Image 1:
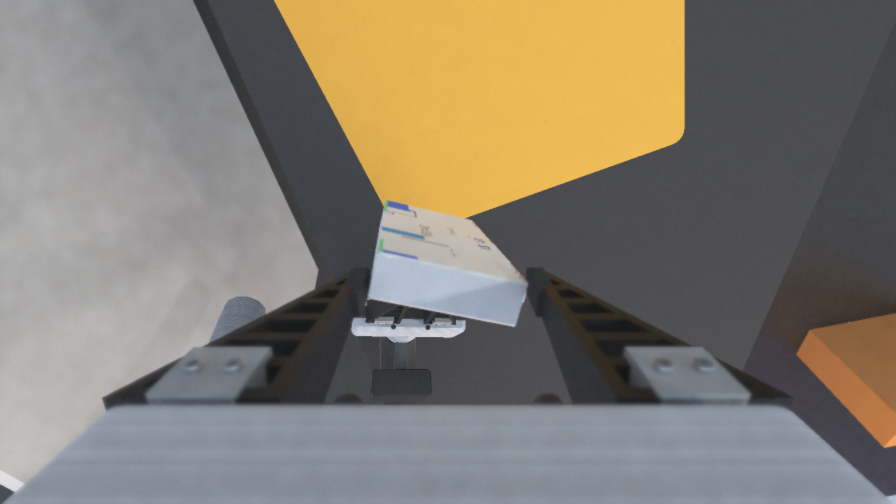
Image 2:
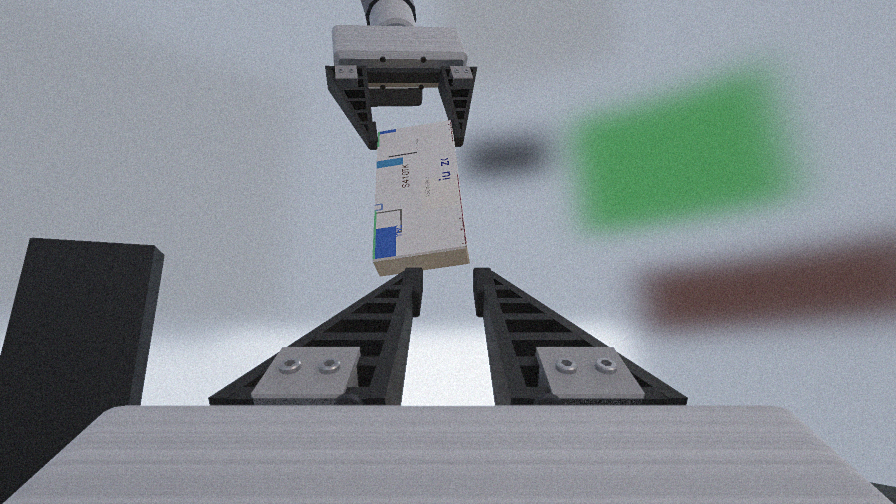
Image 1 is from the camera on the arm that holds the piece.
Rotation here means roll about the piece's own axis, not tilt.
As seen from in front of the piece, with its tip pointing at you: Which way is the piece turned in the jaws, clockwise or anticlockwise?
Anticlockwise

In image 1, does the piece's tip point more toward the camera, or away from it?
Away

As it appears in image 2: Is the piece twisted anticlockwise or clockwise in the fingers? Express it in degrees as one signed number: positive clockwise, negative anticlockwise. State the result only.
-15
